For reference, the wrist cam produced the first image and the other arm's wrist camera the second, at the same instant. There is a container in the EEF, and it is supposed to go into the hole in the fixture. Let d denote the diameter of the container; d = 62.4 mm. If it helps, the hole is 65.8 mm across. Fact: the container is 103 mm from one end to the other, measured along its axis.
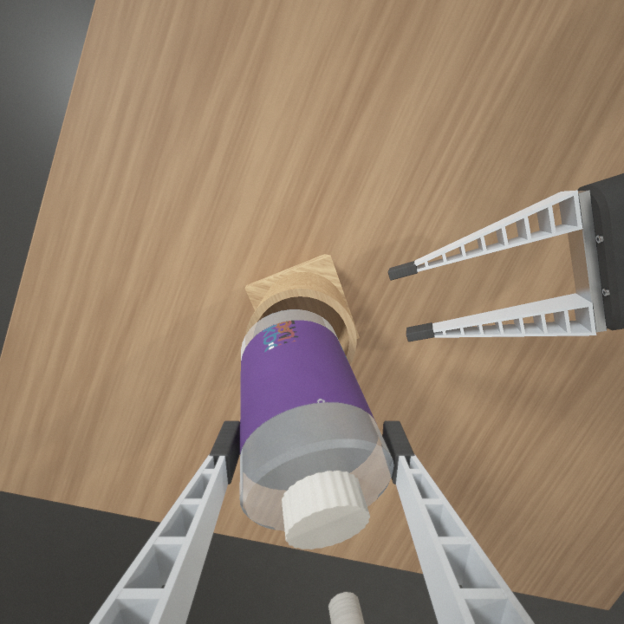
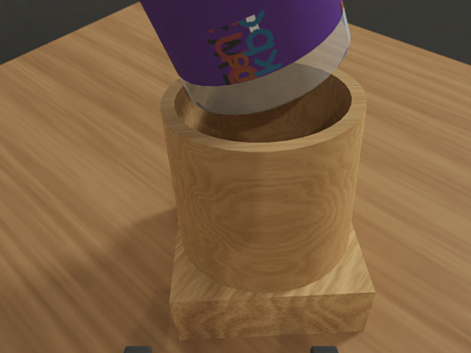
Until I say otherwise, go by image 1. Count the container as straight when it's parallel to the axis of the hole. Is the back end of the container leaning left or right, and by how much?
Right, 13°
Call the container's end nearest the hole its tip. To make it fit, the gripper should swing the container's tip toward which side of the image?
Right
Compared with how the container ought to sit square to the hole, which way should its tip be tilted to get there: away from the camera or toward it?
Away from the camera
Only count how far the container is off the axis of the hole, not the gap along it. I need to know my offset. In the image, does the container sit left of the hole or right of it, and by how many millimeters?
Left of it, 7 mm
